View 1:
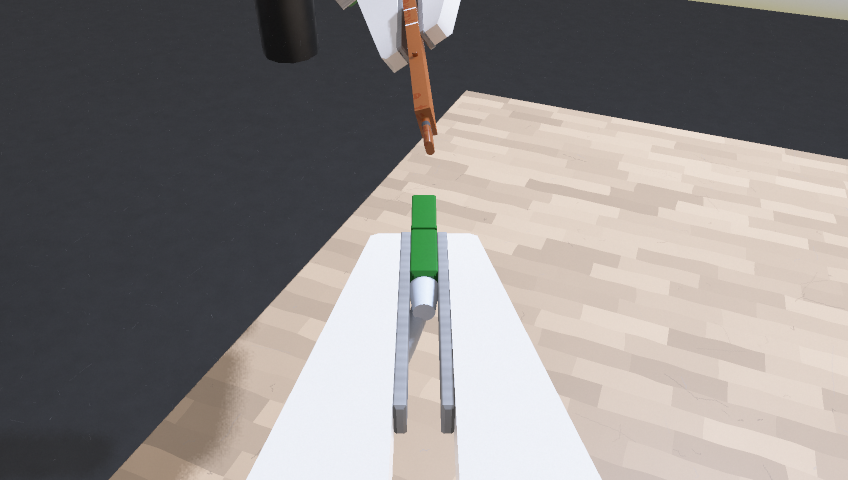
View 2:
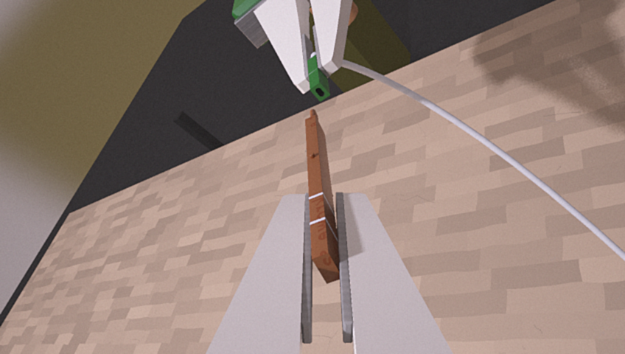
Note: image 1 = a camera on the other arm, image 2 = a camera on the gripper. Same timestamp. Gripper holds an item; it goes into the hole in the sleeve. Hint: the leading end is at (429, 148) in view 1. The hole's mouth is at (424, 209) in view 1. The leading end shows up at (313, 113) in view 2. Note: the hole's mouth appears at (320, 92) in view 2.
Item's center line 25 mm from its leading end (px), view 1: (421, 89)
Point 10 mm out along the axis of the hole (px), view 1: (424, 183)
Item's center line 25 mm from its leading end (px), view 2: (317, 149)
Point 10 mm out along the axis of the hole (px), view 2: (321, 106)
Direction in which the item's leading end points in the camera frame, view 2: [-0.03, -0.54, 0.84]
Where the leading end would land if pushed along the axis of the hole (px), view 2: (311, 86)
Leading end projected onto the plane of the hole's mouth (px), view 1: (430, 193)
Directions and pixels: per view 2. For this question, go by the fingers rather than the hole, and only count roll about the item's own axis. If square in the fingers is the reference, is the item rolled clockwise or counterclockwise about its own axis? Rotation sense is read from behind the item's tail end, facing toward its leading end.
Counterclockwise
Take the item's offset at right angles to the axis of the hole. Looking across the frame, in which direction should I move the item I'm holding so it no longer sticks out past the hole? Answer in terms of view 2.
To the right.
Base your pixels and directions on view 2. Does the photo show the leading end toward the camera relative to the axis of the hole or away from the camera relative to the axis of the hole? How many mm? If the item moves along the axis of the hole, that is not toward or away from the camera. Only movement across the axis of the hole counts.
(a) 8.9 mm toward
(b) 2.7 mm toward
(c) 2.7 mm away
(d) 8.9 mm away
b
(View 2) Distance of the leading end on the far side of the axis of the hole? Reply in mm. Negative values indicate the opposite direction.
-2.7
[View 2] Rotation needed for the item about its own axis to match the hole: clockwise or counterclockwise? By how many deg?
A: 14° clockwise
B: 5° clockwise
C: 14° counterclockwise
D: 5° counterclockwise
C
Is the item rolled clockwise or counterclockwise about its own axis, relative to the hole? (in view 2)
Clockwise
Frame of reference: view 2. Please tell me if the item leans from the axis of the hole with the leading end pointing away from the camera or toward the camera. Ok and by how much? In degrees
8° away
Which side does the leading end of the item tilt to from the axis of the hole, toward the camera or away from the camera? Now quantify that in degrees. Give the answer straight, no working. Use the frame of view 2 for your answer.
8° away
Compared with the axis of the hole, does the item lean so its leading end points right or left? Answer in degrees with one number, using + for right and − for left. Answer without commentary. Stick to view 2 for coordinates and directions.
0
